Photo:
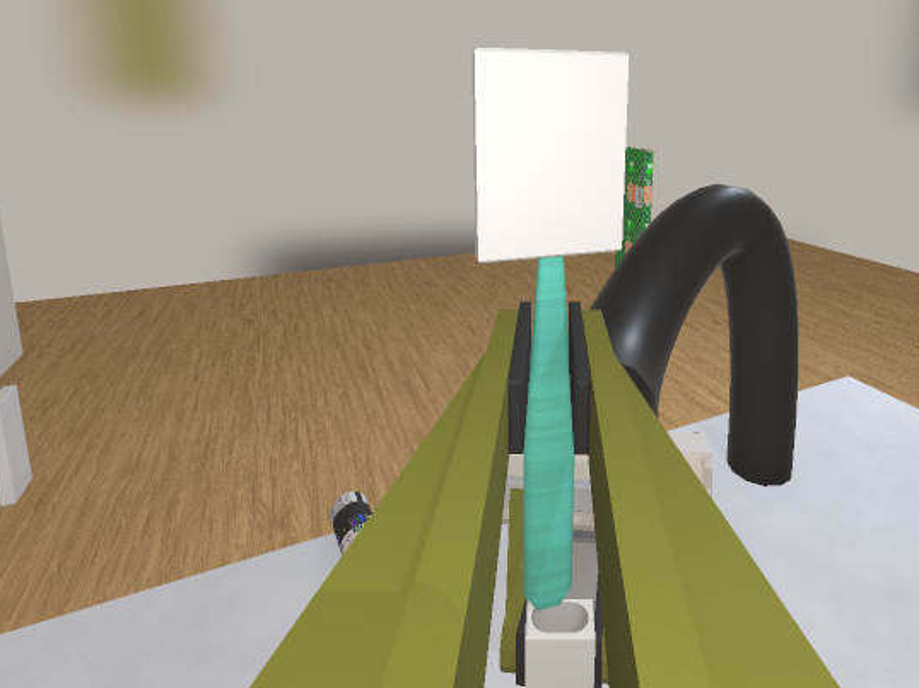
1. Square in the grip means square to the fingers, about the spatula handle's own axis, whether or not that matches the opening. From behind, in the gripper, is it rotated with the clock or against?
against

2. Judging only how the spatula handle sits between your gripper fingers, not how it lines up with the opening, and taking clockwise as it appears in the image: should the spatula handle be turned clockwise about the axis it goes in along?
Yes

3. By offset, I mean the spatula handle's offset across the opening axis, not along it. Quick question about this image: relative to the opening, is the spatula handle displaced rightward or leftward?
It's displaced leftward.

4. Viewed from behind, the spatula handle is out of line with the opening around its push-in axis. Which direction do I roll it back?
Clockwise

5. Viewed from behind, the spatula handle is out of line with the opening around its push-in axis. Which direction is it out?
Counterclockwise
